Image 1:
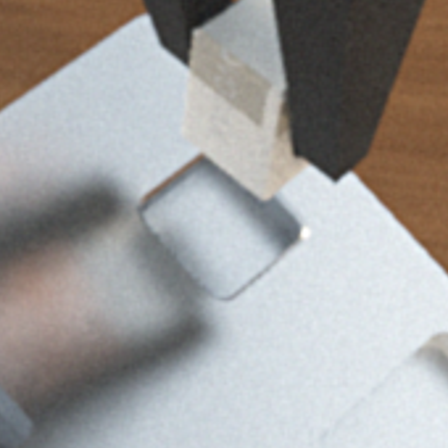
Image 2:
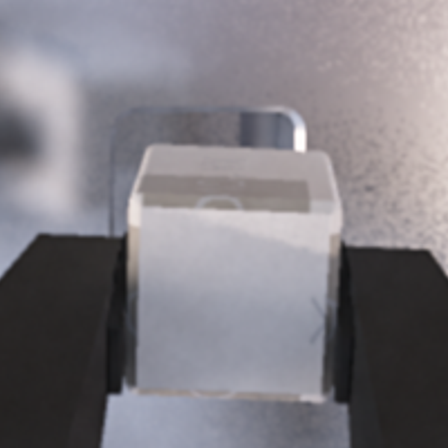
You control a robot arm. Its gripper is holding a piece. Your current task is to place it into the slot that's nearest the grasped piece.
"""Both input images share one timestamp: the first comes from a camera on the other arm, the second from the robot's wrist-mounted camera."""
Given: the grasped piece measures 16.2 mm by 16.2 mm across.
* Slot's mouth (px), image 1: (224, 218)
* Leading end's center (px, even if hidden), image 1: (260, 140)
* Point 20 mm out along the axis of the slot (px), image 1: (264, 160)
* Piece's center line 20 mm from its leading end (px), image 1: (276, 45)
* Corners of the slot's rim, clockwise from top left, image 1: (136, 207), (226, 138), (310, 229), (222, 302)
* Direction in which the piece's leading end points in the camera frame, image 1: [-0.17, 0.64, 0.75]
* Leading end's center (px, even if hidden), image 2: (234, 235)
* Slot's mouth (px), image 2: (206, 205)
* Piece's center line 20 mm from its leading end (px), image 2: (232, 293)
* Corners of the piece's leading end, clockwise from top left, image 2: (156, 152), (319, 159), (310, 315), (152, 309)
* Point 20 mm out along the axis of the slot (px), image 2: (262, 256)
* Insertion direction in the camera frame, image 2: [-0.30, -0.29, 0.91]
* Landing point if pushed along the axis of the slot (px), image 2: (182, 186)
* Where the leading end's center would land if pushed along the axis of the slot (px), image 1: (222, 198)
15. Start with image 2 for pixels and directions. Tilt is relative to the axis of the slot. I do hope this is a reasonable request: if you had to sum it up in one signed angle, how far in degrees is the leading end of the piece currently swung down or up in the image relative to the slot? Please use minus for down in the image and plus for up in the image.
-2°
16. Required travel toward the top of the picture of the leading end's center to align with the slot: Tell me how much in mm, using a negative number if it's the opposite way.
-2
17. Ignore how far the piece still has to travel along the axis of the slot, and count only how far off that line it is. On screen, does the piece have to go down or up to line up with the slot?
Down
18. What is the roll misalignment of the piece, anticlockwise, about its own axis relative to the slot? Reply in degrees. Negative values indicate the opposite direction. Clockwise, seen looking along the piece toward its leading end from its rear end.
0
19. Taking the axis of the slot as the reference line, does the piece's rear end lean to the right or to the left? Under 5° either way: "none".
Left
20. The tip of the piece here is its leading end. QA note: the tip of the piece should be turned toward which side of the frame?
Left
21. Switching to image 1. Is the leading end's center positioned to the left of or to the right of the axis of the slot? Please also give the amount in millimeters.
Left, 1 mm
